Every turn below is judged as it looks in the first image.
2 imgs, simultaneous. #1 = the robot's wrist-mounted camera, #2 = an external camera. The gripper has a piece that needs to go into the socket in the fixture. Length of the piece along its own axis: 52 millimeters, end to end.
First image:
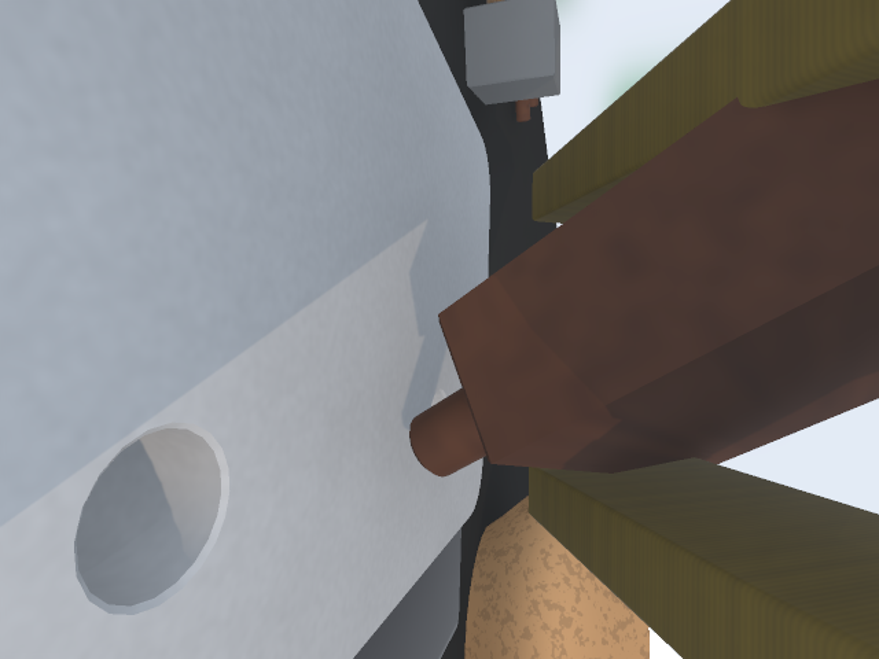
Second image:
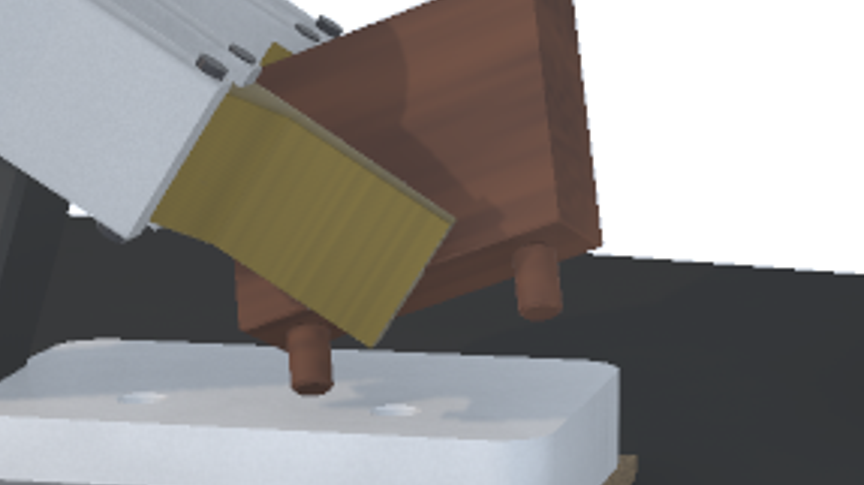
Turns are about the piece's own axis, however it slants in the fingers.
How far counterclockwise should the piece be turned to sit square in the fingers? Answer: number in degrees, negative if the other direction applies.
15
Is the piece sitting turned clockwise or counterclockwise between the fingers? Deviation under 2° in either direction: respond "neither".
clockwise
